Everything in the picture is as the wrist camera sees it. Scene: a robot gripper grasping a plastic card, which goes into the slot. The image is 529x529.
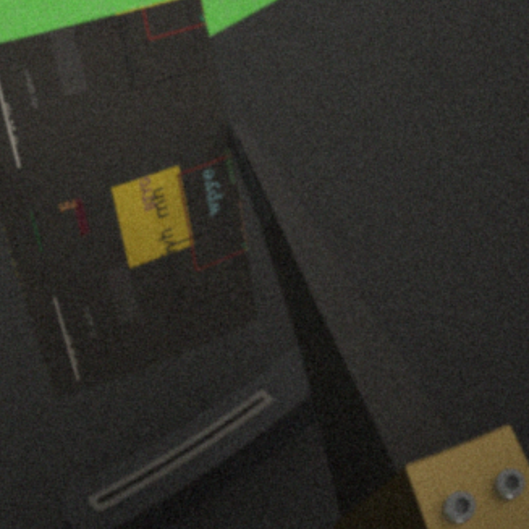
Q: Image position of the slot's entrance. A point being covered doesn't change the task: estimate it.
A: [187, 449]

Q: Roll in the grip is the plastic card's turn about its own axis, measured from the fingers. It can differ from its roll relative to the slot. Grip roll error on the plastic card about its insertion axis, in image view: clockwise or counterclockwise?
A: counterclockwise

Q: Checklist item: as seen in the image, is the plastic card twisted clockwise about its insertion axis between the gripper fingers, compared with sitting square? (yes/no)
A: No

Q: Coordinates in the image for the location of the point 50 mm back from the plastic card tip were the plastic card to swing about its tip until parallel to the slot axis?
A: [177, 216]

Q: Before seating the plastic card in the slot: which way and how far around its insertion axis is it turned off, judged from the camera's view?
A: clockwise 13.8°

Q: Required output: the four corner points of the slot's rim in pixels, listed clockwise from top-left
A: [98, 498], [260, 396], [264, 400], [102, 503]

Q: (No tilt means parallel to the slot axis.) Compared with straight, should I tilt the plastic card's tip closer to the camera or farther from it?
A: Farther from the camera.

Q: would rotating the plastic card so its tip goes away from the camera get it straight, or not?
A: yes

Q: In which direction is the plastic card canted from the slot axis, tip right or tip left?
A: right

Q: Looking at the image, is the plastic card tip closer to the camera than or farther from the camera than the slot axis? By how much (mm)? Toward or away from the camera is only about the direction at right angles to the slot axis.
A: farther, 11.1 mm

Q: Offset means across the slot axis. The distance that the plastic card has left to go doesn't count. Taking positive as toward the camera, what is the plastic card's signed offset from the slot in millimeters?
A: -11.1 mm

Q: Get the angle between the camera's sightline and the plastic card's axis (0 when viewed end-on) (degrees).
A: 52.3°

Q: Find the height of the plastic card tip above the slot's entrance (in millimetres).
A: 26.5 mm

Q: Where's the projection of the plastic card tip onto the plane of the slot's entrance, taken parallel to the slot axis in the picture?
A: [153, 411]

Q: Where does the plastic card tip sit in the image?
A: [160, 361]
